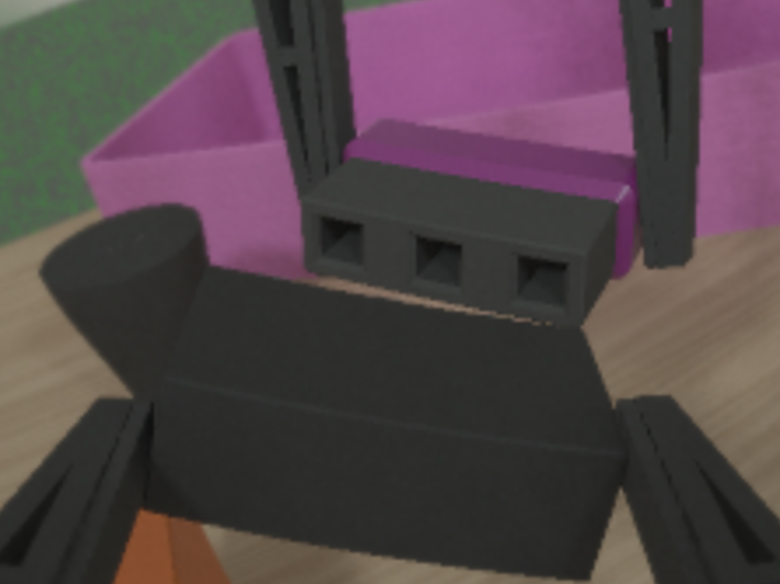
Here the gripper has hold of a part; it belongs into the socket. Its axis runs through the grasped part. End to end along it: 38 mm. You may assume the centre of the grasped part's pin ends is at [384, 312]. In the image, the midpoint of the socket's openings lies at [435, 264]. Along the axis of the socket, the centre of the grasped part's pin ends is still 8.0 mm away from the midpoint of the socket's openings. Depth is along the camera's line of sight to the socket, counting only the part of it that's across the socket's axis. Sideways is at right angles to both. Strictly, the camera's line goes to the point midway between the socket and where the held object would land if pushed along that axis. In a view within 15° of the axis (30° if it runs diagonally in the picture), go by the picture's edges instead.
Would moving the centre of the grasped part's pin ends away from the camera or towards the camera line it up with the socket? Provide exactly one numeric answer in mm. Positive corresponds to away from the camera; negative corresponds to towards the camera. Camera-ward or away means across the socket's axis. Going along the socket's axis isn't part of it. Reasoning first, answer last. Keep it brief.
Leading end at [384, 312], socket at [435, 264]
Gap along the axis ≈ 8.0 mm
Pushed straight in, it lands at [415, 278]
Its miss has a component of 23.9 px away from the camera
Scale that way ≈ 7.12 px/mm
Offset = 23.9 / 7.12 = 3.4 mm
Final answer: -3.4
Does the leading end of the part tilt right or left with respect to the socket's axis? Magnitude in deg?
Left, 15°
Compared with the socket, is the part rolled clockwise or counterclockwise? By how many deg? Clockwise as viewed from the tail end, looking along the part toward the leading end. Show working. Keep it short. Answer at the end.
Across its leading end, its midline runs from [256, 288] to [510, 333]
Matched to the socket, that would run from [254, 308] to [513, 313]
So it's rolled about 10° clockwise
Final answer: Clockwise, 10°
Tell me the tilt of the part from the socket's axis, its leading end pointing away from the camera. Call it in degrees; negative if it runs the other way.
22
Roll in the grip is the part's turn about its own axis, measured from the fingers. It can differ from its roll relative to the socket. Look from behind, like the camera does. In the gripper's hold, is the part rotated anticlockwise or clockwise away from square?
It's rotated clockwise by 11 degrees.
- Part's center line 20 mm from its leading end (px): [384, 395]
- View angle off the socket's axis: 37°
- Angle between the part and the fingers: 0°
